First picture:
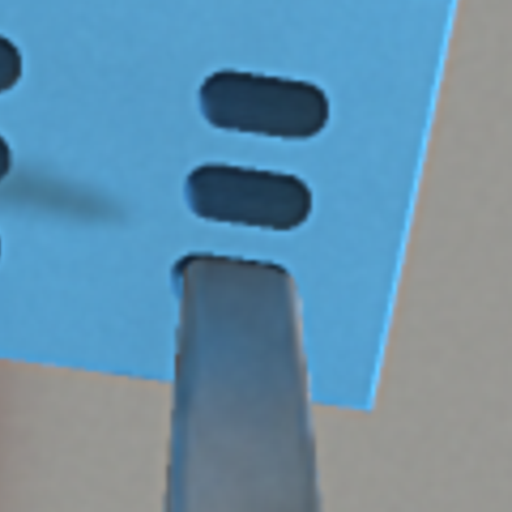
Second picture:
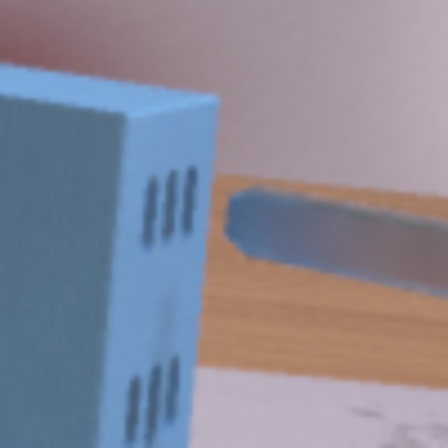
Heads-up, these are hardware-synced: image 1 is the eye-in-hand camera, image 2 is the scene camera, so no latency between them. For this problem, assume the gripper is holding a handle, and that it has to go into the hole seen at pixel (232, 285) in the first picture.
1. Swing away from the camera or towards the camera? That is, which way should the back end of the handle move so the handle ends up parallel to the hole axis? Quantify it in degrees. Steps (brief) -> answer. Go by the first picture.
If it were straight, the handle would be seen about 23° from end-on
It's seen about 17° from end-on
Its back end leans 23 - 17 = 6° towards the camera, so its leading end points away from the camera
Answer: 6 degrees away
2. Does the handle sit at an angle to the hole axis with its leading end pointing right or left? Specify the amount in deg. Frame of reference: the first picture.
0 degrees
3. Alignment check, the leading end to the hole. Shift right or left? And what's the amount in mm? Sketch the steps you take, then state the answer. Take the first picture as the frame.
Leading end at (240, 274), hole at (232, 285)
Gap along the axis ≈ 8.3 mm
Pushed straight in, it lands at (240, 243)
Its miss has a component of 7.4 px right
Scale that way ≈ 9.44 px/mm
Offset = 7.4 / 9.44 = 0.8 mm
Answer: 0.8 mm left
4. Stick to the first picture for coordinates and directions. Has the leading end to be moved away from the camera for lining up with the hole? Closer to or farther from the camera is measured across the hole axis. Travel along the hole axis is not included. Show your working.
The first picture: leading end at (240, 274), hole at (232, 285)
The second picture: leading end at (229, 216), hole at (188, 205)
Let g be the gap along the axis, d the offset away from the first picture's camera, and s the offset to the right in the first picture
s ≈ 0.8 mm
In the first picture it looks -1.1 mm out along the axis: 0.4 g + 0.92 d = -1.1
In the second picture it looks 6.6 mm out along the axis: 0.96 g + 0.27 d - 0.08 s = 6.6
Solving: g = 8.3 mm, d = -4.8 mm
Answer: yes
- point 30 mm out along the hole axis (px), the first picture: (230, 414)
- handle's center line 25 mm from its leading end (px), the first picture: (241, 355)
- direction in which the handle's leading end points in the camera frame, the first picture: [0.01, -0.30, 0.95]
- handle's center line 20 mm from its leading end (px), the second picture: (349, 240)
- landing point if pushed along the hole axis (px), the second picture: (179, 207)
